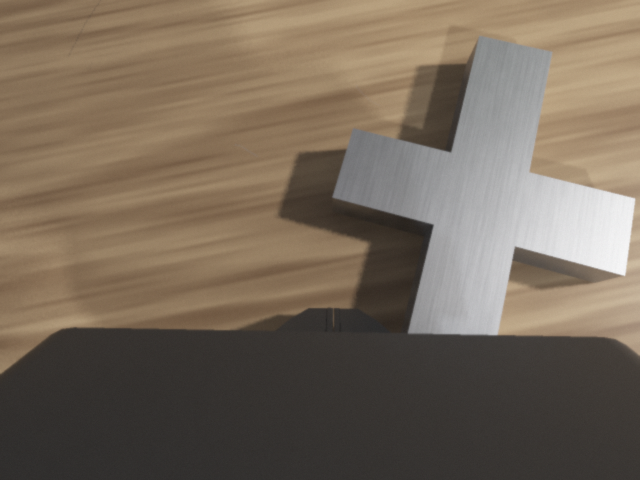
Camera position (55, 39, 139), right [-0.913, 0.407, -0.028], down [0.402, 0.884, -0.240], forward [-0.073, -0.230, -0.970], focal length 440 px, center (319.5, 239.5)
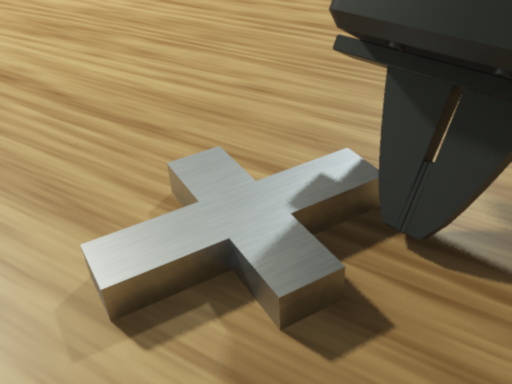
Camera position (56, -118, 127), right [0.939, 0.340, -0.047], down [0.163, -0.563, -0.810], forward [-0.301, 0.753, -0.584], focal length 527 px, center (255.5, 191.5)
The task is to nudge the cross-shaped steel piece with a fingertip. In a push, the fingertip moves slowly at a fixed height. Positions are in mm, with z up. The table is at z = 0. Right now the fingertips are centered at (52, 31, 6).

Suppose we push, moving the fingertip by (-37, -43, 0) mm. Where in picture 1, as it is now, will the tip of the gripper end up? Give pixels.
(382, 150)

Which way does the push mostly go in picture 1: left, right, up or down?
up

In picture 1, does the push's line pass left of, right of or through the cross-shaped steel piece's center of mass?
Left of it

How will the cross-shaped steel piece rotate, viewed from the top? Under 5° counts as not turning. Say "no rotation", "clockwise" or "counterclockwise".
clockwise

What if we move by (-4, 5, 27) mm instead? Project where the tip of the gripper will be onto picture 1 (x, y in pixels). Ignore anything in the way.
(356, 322)

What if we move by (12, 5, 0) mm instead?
(301, 349)

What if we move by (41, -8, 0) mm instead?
(196, 351)
